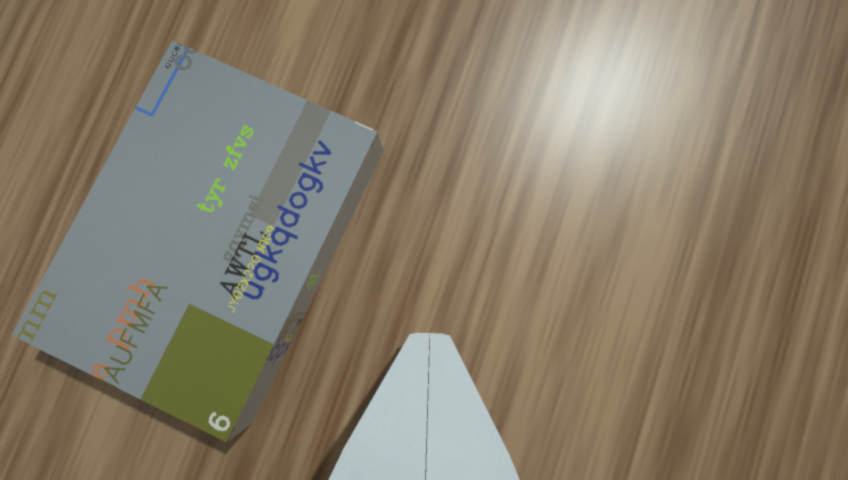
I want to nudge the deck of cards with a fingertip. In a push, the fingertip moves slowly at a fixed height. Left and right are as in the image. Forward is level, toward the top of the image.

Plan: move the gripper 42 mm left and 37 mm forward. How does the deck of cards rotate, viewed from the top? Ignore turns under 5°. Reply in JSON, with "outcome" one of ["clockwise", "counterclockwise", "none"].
{"outcome": "counterclockwise"}

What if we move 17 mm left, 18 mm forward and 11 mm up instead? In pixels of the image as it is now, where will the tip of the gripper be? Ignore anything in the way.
(360, 263)

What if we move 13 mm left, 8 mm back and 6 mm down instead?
(380, 366)
